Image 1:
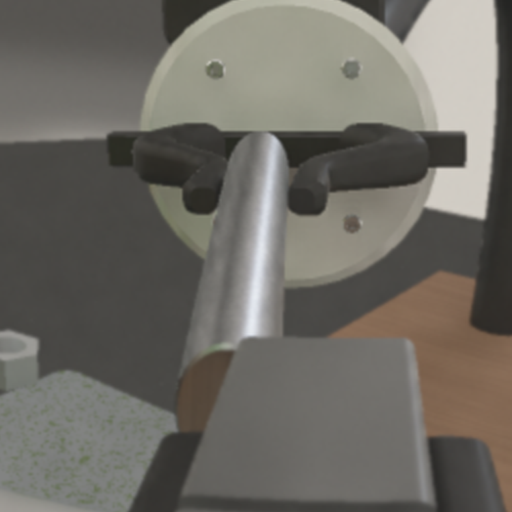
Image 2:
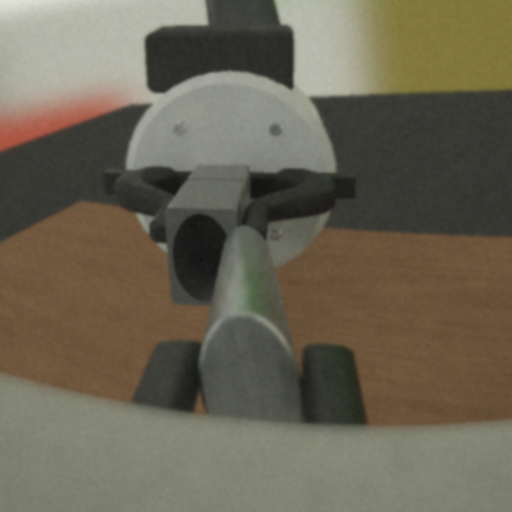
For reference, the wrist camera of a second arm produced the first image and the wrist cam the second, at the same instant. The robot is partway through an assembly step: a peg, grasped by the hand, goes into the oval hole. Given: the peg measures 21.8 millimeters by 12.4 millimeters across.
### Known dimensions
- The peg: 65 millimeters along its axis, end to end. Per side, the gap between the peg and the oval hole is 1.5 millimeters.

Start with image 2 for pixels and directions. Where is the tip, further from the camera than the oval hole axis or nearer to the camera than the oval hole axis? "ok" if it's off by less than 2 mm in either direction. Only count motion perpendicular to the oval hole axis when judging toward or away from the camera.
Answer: nearer
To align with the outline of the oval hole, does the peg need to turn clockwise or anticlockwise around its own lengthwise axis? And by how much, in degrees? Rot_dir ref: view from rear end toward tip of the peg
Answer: clockwise, 8°
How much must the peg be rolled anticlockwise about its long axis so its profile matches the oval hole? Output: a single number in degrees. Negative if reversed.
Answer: -8
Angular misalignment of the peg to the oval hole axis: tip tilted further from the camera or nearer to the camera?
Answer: further
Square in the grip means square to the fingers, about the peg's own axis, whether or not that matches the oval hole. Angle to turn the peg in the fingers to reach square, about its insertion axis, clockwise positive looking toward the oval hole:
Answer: +9°
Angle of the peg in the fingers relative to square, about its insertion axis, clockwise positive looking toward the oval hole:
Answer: -9°
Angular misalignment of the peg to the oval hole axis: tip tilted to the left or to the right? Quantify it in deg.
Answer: left, 1°
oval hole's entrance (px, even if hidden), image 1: [328, 448]
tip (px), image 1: [226, 416]
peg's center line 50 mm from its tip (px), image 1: [251, 217]
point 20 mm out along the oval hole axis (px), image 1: [335, 363]
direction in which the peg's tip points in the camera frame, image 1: [0.08, 0.35, -0.93]
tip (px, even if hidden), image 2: [248, 269]
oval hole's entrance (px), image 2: [202, 259]
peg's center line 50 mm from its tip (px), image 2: [250, 348]
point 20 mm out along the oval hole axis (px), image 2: [188, 296]
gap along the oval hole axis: 5.4 mm
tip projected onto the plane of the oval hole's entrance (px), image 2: [250, 259]
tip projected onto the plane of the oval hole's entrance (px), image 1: [217, 442]
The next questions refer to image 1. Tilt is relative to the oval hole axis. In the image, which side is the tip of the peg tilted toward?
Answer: Right
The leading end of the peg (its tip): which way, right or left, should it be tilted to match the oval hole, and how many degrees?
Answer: Left, 7°
